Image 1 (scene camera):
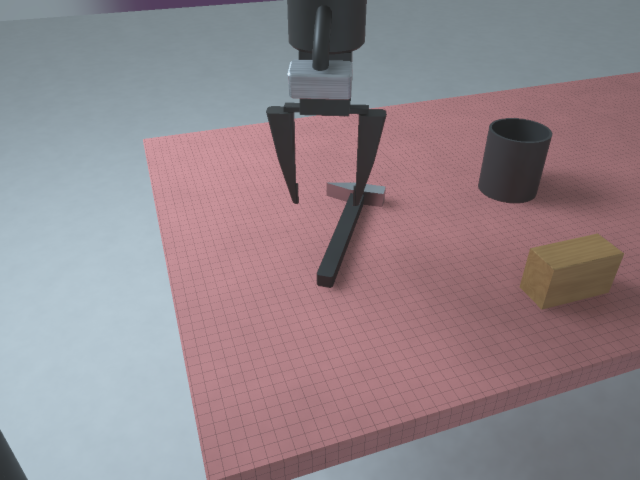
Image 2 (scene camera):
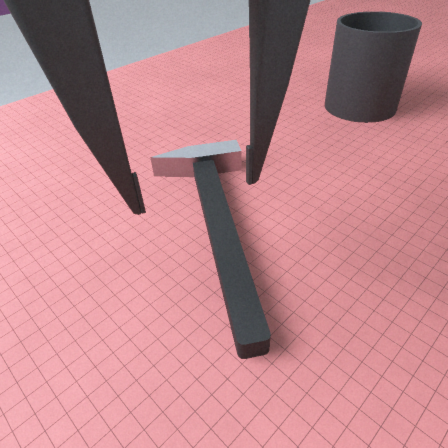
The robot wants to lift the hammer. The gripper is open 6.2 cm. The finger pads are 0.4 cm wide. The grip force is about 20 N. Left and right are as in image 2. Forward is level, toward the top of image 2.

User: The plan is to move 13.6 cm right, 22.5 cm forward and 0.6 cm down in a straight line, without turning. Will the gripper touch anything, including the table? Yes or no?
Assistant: Yes
